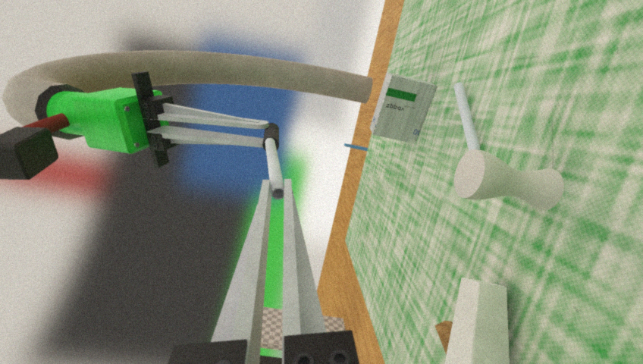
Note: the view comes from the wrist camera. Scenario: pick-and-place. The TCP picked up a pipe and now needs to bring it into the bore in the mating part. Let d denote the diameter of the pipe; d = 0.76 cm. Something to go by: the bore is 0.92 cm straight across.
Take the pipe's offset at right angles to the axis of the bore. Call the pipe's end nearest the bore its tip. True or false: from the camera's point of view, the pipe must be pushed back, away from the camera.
True

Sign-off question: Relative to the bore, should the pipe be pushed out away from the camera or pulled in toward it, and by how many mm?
Out away from the camera, 2 mm

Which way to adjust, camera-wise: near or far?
Far.

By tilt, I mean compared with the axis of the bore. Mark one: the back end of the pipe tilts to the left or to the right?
right

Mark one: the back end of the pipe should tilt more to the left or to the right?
left

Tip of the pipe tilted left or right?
Left
